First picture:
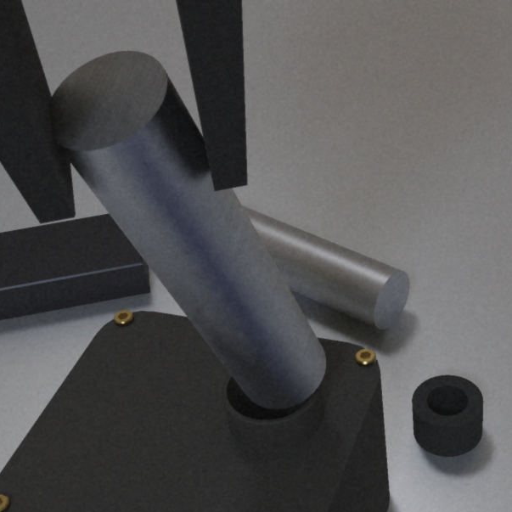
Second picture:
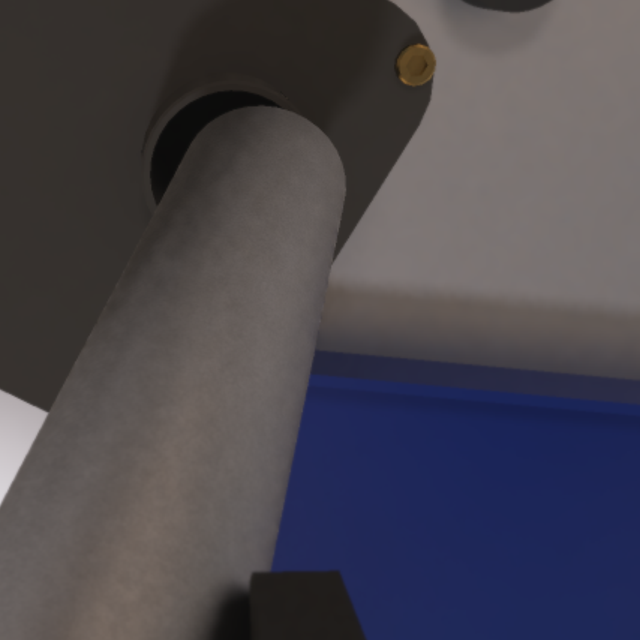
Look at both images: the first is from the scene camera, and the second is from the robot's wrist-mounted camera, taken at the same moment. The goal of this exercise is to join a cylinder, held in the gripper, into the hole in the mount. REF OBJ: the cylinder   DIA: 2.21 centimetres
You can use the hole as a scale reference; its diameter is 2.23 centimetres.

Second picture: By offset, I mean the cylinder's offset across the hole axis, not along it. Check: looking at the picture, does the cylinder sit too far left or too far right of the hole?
Too far right

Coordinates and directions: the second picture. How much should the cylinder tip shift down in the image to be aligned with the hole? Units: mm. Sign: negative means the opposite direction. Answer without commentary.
-1

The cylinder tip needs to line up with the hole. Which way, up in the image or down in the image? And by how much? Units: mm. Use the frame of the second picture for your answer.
Up, 1 mm

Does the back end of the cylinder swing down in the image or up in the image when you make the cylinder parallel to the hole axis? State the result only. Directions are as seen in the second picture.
Up

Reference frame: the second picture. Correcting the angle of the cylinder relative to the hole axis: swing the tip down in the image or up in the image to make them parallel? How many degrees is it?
Down, 13°
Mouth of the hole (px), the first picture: x=270, y=386
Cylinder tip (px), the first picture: x=283, y=368
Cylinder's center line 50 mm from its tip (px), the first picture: x=208, y=255
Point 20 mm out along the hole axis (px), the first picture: x=260, y=328
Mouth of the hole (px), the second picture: x=230, y=173
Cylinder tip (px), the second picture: x=262, y=186
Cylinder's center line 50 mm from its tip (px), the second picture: x=184, y=403
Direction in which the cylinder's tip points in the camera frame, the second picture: [0.23, -0.57, 0.79]
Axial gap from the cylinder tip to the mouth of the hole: 6 mm
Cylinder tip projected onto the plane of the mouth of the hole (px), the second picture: x=257, y=177
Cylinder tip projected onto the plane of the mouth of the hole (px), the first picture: x=285, y=385

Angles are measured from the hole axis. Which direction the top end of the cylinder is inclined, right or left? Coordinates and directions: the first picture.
It is inclined to the left.

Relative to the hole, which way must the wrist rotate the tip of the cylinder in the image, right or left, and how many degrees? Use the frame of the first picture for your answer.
Left, 13 degrees
